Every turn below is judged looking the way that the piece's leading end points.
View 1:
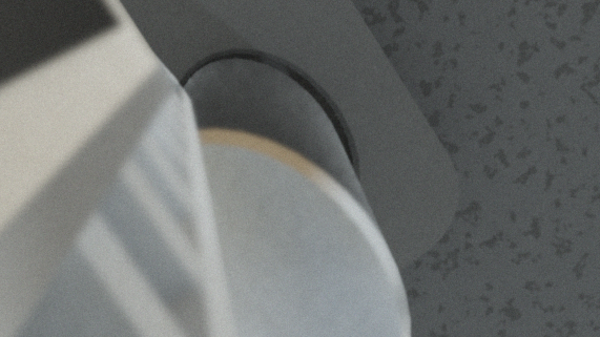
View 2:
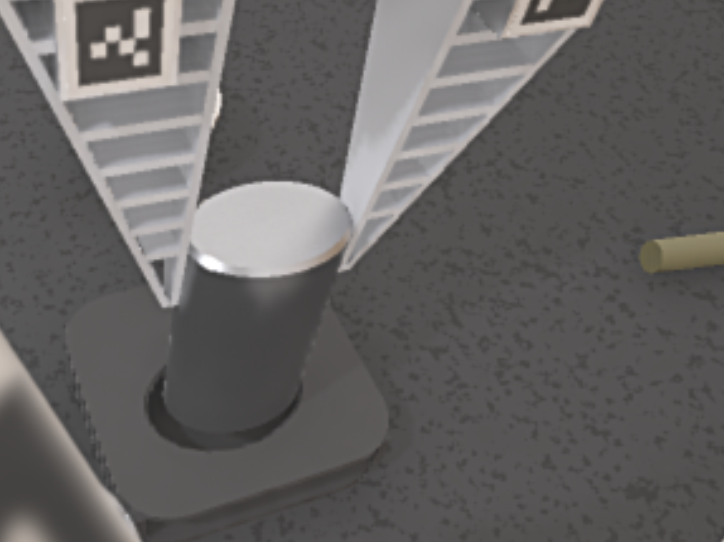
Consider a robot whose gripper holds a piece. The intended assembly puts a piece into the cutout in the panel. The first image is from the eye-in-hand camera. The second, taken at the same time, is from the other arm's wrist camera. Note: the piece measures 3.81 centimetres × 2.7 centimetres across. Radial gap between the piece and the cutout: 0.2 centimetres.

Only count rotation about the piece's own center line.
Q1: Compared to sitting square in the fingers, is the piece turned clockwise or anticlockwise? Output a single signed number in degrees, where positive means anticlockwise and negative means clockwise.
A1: 6

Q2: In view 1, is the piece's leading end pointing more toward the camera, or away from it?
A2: Away

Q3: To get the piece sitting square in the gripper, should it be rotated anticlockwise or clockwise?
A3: Clockwise

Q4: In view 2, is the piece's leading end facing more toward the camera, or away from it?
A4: Away
